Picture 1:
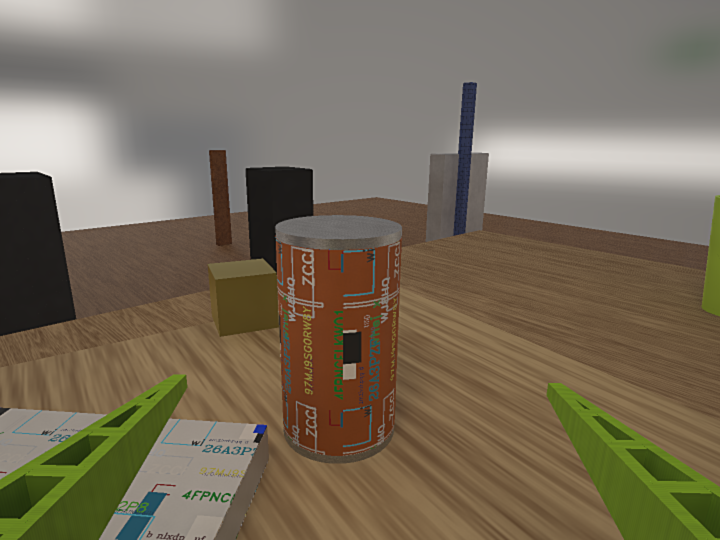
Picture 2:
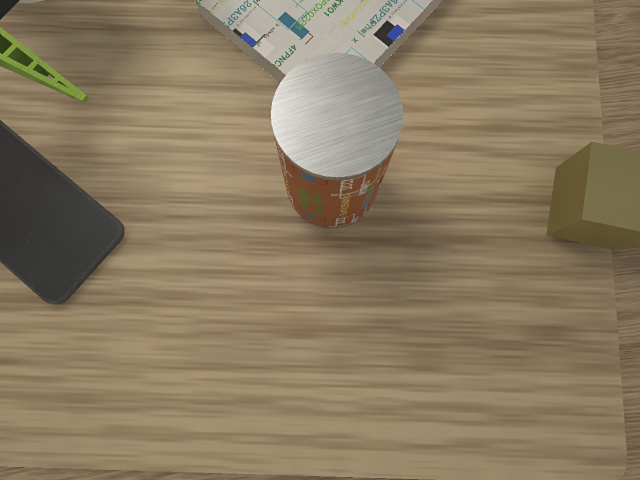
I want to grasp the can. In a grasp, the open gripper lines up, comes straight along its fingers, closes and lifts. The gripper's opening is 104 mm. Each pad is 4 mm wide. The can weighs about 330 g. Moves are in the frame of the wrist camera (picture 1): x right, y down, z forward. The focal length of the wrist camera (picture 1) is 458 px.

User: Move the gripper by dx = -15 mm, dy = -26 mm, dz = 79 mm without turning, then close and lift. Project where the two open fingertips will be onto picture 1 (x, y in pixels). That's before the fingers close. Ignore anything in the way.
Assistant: (219, 283) and (444, 288)

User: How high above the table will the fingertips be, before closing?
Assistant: 101 mm

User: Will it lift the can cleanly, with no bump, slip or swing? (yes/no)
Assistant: no

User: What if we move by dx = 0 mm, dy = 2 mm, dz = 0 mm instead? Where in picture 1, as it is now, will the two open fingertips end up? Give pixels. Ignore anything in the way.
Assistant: (186, 386) and (547, 394)

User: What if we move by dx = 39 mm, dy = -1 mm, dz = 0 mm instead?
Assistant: (322, 376) and (684, 384)

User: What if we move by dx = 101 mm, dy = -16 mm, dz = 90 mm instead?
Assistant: (464, 302) and (680, 306)

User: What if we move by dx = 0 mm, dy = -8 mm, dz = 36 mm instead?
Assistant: (223, 336) and (507, 342)
